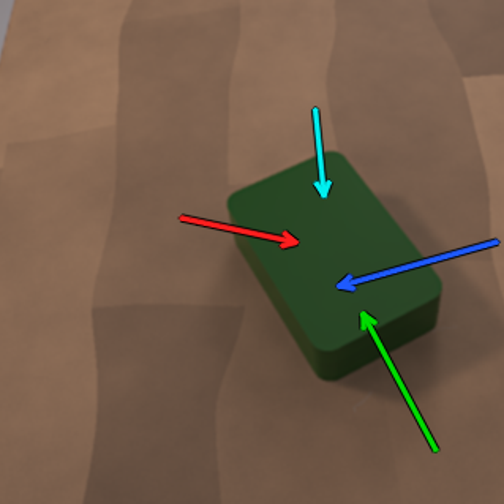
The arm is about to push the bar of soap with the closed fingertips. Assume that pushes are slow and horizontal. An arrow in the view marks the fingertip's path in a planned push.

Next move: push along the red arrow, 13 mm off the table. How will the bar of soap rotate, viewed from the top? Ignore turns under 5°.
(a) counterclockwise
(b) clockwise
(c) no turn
b
